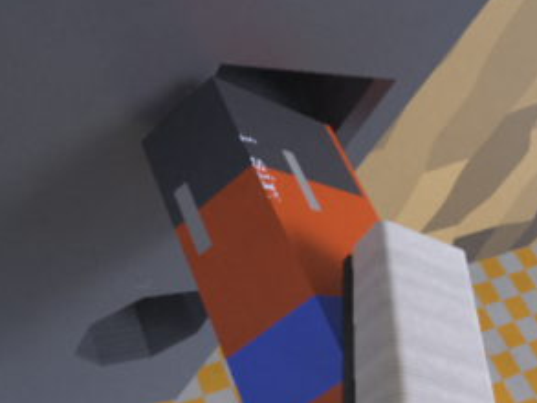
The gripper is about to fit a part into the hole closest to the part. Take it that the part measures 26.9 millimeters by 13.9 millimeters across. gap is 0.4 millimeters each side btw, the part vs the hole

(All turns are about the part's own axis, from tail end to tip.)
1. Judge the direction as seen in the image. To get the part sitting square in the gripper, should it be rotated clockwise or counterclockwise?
Counterclockwise
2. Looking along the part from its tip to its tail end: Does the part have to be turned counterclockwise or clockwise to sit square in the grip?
Clockwise
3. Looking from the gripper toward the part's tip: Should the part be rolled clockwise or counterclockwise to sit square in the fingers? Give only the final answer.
Counterclockwise
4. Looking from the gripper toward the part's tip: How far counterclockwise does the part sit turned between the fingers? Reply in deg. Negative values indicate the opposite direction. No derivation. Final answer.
-21
